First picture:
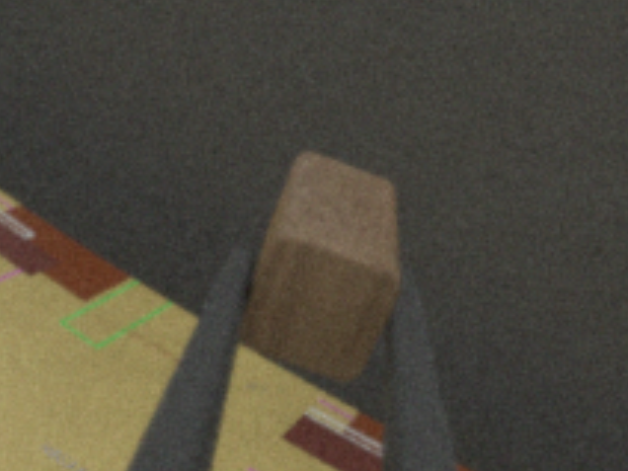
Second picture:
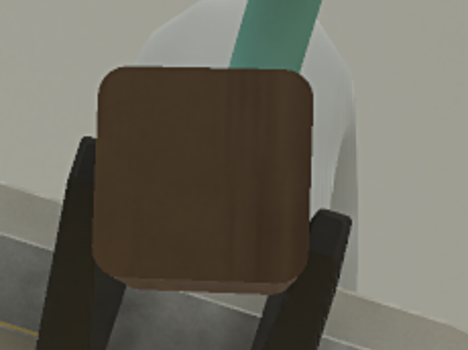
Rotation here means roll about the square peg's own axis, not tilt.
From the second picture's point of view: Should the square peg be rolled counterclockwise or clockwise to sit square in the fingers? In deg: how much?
Clockwise, 16 degrees
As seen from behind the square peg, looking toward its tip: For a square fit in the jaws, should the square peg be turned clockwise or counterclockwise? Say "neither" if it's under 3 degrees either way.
Counterclockwise
